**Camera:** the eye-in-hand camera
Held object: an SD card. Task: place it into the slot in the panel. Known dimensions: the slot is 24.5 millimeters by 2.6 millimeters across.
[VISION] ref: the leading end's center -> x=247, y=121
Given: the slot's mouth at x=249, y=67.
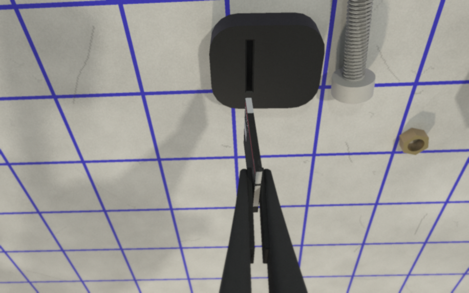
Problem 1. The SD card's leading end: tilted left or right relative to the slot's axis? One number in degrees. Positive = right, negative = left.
-3.9
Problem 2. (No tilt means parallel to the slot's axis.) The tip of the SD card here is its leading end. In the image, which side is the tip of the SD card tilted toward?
Left
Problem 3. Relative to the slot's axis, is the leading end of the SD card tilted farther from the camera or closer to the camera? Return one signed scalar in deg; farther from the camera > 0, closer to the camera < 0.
-9.6
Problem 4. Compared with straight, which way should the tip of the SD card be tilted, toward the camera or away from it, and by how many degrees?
Away from the camera, 9.6°
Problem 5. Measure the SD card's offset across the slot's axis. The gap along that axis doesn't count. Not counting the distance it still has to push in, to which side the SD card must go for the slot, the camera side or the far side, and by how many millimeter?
To the camera side, 5.0 mm.
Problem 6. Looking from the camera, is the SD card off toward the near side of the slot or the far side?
Far side
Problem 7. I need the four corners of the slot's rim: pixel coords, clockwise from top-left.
x=246, y=40, x=253, y=40, x=252, y=91, x=246, y=91
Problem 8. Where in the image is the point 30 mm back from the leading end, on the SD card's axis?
x=256, y=188
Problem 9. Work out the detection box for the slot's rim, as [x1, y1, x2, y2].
[246, 40, 253, 91]
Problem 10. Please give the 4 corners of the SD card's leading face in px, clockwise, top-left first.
x=245, y=97, x=251, y=97, x=248, y=142, x=243, y=142
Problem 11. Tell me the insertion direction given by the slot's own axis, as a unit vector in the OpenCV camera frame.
[0.00, -0.65, 0.76]
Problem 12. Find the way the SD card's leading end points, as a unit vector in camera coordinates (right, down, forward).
[-0.07, -0.76, 0.64]
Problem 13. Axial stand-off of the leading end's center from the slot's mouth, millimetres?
32.4 mm
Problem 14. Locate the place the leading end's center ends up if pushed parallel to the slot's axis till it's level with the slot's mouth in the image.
x=245, y=78
